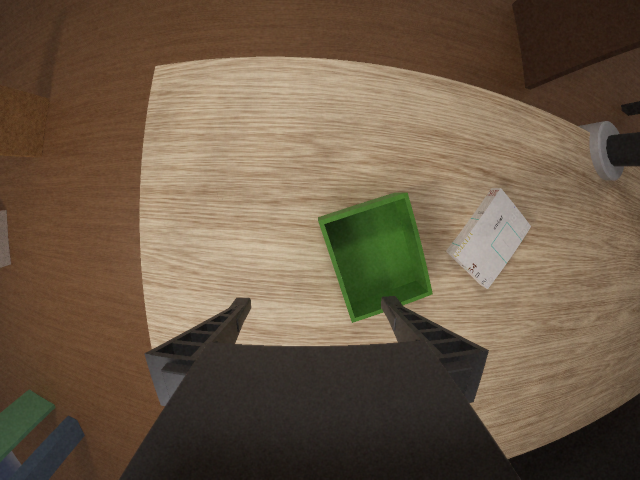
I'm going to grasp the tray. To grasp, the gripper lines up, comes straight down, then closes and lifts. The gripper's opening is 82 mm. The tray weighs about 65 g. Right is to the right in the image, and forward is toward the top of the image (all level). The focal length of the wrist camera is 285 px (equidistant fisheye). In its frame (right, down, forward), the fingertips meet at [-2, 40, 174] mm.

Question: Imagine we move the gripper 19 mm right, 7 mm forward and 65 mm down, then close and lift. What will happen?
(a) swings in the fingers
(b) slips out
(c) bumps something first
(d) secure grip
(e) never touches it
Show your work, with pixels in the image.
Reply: Open fingertips: [289, 267] and [385, 266]
Their height above the table: 44 mm
Way in: clear.
Between the pads: nothing. They close 5 mm short of it.
Answer: e
